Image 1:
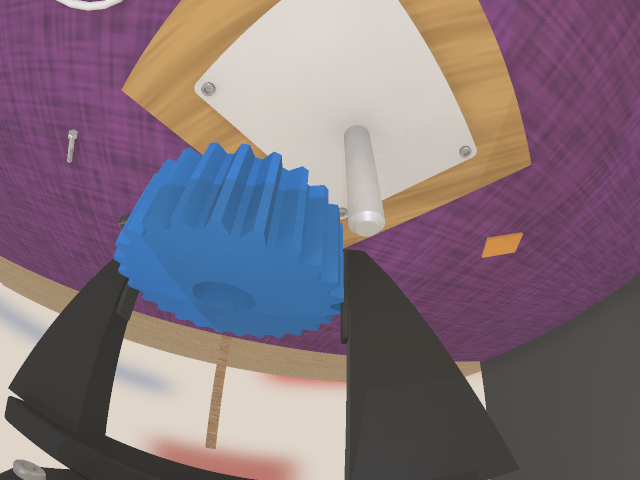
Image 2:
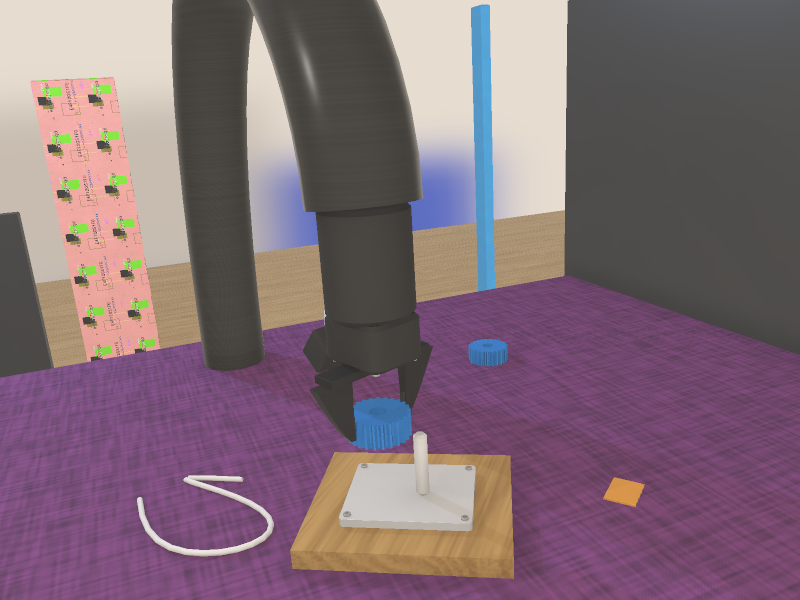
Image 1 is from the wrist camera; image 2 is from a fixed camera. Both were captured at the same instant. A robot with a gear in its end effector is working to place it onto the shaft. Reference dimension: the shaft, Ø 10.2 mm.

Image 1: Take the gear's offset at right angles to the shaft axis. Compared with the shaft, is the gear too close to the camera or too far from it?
Too close
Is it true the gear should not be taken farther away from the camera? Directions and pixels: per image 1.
No
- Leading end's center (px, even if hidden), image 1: (240, 228)
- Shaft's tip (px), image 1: (367, 229)
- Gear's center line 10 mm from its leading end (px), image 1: (231, 264)
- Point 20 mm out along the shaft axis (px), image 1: (372, 295)
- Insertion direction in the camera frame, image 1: [0.04, -0.78, 0.62]
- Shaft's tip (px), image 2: (419, 433)
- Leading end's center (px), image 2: (379, 433)
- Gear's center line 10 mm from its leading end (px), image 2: (378, 421)
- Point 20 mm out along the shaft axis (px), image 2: (418, 408)
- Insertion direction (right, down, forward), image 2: [0.06, 0.96, 0.29]
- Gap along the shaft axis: 9 mm
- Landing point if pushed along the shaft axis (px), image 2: (380, 445)
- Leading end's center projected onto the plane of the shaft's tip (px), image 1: (248, 201)
